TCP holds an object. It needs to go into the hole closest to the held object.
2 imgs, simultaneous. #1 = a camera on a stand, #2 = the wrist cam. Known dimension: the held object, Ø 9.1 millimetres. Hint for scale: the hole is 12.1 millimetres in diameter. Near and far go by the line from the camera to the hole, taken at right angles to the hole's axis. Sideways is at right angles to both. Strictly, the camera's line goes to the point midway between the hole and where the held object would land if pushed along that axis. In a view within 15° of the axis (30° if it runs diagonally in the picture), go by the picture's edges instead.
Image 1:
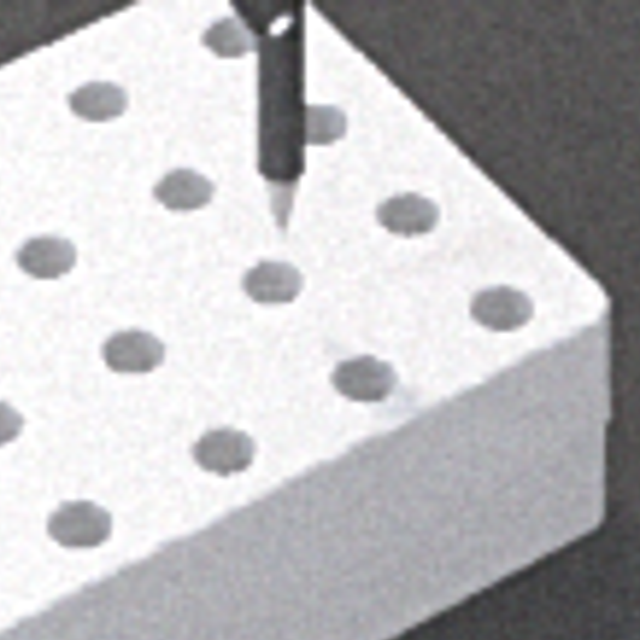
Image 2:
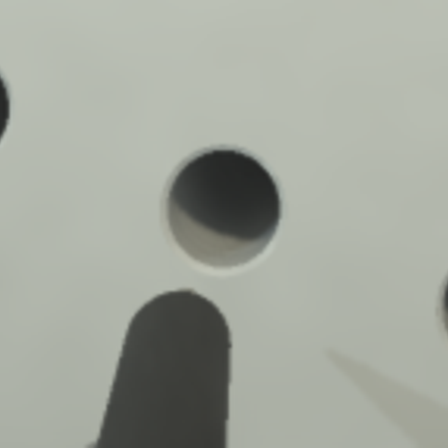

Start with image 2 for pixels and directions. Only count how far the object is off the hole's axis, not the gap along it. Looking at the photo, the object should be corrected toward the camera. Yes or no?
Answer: Yes
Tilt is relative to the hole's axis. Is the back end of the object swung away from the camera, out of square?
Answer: No
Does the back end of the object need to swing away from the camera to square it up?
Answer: Yes
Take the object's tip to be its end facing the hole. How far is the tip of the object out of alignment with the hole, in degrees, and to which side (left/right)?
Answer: 5.2 degrees, left
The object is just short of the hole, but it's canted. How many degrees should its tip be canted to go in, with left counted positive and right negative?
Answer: -5.2°
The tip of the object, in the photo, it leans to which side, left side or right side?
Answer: left
